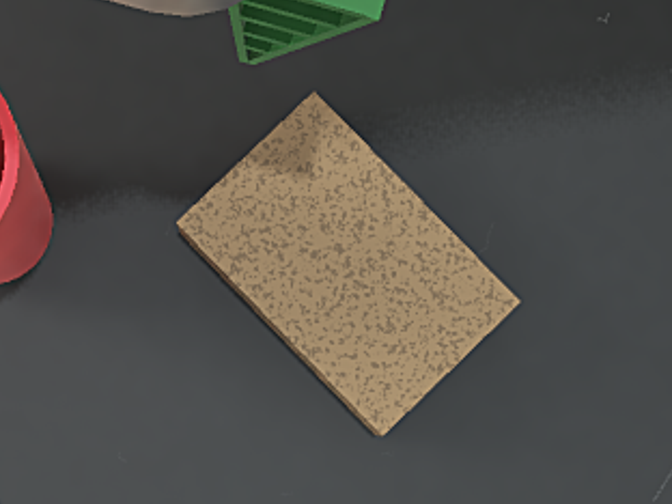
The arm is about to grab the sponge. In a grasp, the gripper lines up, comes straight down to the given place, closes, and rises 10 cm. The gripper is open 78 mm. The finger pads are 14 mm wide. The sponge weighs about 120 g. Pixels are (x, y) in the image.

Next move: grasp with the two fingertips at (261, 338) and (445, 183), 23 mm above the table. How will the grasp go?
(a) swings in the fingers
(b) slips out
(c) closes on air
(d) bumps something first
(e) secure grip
e
